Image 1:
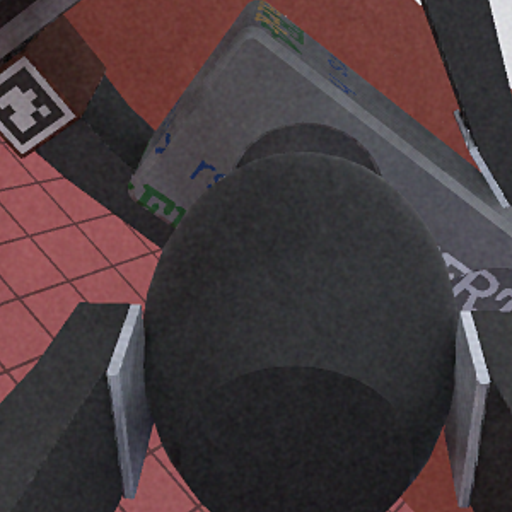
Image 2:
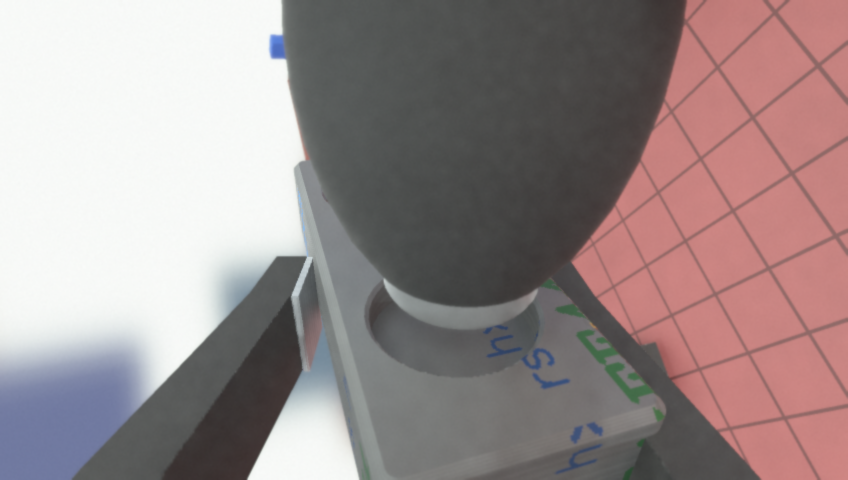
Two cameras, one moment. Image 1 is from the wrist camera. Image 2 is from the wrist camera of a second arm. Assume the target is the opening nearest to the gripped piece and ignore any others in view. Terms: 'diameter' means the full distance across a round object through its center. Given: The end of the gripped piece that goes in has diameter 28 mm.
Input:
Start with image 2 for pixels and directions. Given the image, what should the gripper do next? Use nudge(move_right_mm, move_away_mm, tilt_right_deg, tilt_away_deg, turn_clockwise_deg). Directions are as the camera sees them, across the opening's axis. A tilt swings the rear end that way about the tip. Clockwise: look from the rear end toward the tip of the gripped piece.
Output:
nudge(-0.8, -1.3, 0, 1, 0)
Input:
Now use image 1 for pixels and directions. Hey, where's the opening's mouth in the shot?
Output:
(305, 198)
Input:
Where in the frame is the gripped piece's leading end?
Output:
(304, 217)
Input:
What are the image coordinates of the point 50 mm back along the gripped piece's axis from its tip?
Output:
(299, 357)
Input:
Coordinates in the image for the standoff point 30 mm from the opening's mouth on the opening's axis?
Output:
(302, 269)
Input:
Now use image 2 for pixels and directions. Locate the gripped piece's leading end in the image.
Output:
(460, 279)
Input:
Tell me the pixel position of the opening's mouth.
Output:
(453, 309)
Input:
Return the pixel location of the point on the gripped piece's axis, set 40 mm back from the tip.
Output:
(473, 51)
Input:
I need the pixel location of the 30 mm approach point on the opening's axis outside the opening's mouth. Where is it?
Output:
(462, 160)
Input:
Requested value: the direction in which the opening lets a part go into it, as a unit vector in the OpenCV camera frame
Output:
[-0.01, 0.85, 0.53]
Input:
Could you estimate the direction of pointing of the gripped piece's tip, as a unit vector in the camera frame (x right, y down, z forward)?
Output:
[0.00, 0.84, 0.54]
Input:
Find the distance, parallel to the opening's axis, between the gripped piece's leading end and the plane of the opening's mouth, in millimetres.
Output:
6.1 mm
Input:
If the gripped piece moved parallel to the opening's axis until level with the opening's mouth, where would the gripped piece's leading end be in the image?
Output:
(458, 305)
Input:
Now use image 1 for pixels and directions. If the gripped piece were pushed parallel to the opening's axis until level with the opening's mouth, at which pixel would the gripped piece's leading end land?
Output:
(304, 204)
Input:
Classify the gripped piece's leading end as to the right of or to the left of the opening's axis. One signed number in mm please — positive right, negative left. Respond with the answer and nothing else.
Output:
-0.1
